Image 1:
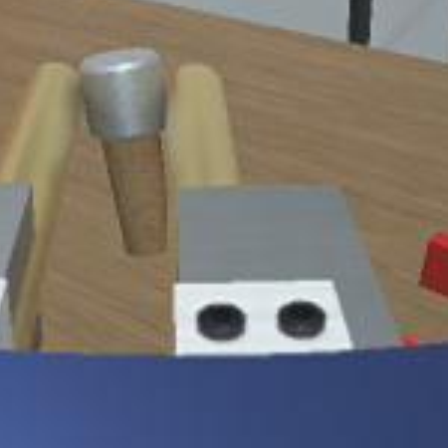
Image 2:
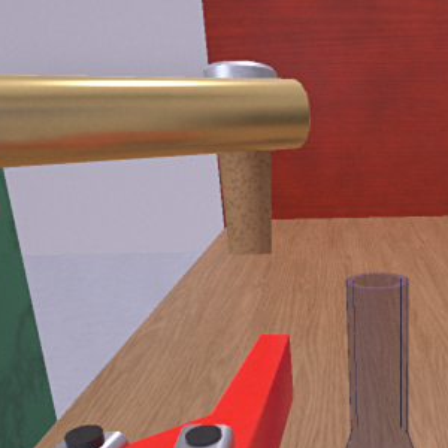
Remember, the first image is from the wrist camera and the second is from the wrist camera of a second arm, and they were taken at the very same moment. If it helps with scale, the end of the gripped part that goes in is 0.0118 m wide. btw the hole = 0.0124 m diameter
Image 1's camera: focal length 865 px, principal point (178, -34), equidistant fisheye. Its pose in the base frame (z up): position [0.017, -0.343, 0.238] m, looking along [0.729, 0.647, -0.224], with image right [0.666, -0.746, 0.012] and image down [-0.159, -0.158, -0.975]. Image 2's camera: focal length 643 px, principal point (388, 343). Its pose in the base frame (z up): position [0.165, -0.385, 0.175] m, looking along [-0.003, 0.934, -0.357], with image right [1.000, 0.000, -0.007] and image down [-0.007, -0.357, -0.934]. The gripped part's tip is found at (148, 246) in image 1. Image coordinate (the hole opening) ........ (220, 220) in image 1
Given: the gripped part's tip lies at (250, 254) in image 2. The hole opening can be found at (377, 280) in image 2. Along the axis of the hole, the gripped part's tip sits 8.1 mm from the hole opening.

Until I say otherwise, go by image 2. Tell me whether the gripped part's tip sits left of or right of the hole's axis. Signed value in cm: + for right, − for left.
-3.1

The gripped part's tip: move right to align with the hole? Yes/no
Yes

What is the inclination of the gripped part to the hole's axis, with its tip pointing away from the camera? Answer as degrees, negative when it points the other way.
-11

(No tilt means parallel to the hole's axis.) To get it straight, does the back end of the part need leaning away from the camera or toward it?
Toward the camera
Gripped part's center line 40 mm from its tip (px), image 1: (119, 67)
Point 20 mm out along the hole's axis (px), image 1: (222, 147)
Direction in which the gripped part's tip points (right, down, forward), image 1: [0.14, 0.98, 0.11]
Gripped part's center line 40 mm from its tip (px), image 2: (240, 78)
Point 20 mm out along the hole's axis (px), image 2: (376, 199)
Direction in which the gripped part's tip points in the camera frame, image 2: [0.02, 0.98, 0.18]
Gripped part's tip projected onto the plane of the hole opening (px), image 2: (253, 286)
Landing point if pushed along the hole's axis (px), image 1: (149, 278)

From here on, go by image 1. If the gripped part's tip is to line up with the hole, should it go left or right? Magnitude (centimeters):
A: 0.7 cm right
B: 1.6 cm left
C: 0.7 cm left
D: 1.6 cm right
D

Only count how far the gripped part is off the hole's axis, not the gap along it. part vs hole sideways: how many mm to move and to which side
16 mm, right
